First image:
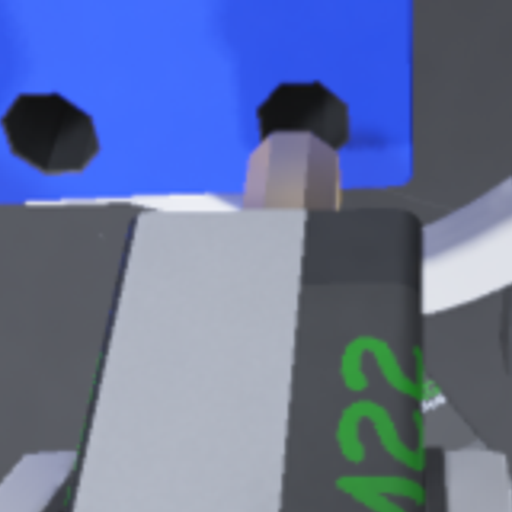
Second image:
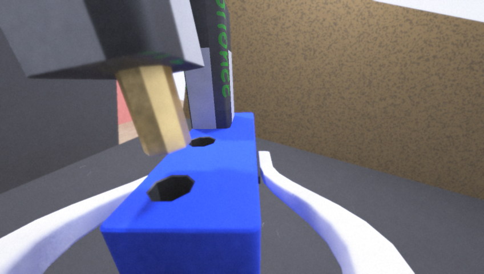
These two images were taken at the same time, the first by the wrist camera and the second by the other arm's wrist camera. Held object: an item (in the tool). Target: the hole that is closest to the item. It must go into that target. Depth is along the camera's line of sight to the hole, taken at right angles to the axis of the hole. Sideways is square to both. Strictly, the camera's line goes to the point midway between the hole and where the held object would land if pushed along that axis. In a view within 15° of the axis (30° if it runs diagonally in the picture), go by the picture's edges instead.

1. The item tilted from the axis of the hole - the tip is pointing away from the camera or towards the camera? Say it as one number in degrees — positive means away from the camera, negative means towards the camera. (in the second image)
-7
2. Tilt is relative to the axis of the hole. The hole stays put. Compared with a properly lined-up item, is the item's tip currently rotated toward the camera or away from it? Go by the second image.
The tip is rotated 7° toward the camera.
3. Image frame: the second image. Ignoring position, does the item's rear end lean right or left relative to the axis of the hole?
Left
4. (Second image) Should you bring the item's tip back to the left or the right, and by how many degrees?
The left, 6°
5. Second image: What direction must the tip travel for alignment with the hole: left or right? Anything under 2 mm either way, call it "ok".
ok
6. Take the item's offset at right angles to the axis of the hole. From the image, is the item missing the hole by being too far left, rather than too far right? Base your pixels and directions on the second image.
No
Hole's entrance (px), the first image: (303, 124)
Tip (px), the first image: (296, 166)
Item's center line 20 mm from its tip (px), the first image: (284, 280)
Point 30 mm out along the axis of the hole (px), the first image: (300, 256)
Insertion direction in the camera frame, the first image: [-0.04, -0.73, 0.68]
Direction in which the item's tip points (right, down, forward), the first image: [0.02, -0.83, 0.56]
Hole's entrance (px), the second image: (171, 186)
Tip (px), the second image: (169, 147)
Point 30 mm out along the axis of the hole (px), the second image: (149, 82)
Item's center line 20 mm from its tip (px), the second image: (144, 72)
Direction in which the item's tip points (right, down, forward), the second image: [0.17, 0.94, 0.30]
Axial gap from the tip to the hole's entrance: 12.6 mm
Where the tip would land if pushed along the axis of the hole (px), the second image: (176, 185)
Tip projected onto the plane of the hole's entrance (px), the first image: (298, 116)
